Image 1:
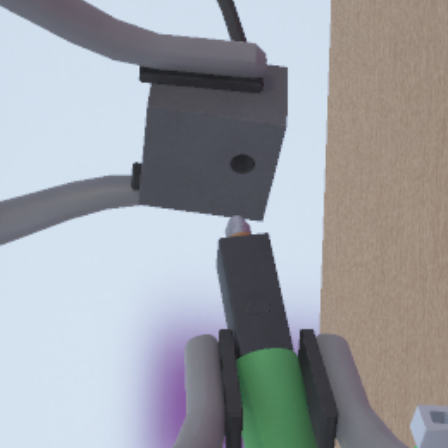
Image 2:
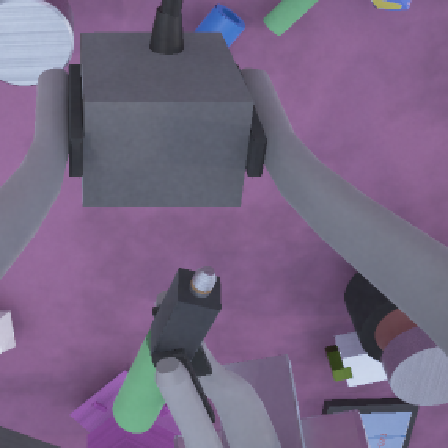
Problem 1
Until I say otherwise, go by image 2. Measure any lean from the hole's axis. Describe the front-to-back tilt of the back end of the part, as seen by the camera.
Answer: Leaning away from the camera
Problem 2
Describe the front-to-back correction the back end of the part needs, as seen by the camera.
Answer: Leaning toward the camera
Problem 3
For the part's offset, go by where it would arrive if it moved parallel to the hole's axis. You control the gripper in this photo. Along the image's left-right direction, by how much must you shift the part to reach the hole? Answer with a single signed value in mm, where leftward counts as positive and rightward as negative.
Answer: +9.6 mm
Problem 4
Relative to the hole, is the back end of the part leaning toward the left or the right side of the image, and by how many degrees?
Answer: Toward the left side, 13.5 degrees
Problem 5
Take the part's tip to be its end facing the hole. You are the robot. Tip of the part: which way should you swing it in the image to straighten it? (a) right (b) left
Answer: b
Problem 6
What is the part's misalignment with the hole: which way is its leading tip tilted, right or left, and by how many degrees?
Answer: Right, 13.5 degrees
